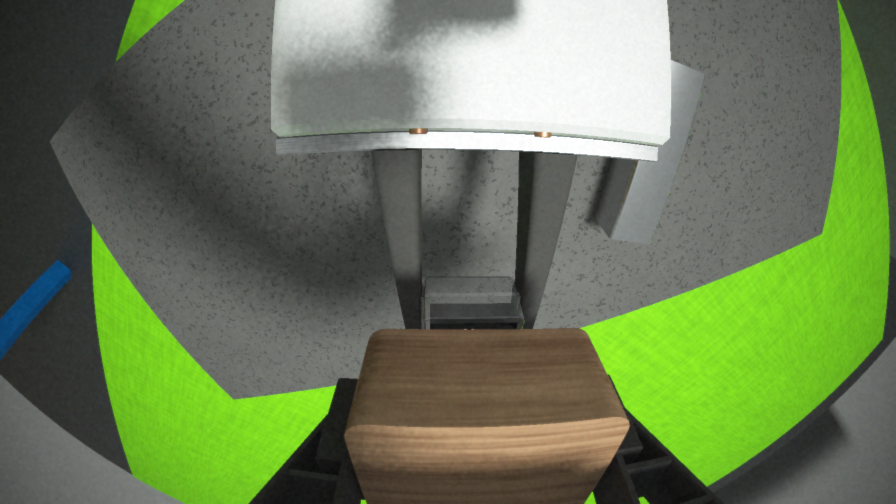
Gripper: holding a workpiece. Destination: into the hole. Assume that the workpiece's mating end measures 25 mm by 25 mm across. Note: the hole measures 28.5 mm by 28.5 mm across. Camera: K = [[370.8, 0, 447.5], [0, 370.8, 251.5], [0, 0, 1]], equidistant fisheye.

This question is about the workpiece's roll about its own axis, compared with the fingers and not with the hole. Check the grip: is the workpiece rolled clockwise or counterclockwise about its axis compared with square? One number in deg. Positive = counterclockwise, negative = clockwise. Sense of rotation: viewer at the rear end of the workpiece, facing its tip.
0

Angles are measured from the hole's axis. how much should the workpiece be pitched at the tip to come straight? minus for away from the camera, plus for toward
+7°

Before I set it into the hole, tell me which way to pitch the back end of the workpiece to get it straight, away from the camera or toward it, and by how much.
Away from the camera by 7°

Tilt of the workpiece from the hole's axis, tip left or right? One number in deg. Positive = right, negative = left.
0

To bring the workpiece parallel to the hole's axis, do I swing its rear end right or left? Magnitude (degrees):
0°

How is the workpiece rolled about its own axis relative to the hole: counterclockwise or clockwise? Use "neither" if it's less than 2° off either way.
neither

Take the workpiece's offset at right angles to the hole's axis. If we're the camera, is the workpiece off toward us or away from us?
toward us

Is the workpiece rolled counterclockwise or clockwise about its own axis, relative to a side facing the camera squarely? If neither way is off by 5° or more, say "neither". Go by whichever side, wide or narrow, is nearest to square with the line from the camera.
Clockwise

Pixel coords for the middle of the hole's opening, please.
[471, 352]

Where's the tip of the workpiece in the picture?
[472, 353]

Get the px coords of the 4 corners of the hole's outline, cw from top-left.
[429, 323], [517, 322], [507, 376], [431, 378]

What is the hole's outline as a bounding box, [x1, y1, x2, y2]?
[429, 322, 517, 378]

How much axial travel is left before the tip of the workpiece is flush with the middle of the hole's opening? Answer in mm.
1.8 mm

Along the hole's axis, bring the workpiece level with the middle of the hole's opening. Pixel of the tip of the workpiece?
[471, 349]

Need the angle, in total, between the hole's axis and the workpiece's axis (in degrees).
7°
